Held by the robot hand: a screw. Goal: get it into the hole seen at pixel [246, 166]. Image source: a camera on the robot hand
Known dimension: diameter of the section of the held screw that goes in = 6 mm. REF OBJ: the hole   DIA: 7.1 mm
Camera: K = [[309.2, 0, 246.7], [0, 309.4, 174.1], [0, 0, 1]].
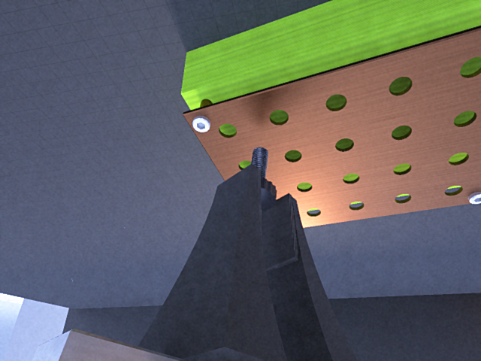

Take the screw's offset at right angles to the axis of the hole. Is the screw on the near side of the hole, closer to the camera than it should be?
Yes
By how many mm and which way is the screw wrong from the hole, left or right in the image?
5.2 mm right
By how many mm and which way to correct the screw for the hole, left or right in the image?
5.2 mm left
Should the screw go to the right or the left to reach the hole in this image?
The left
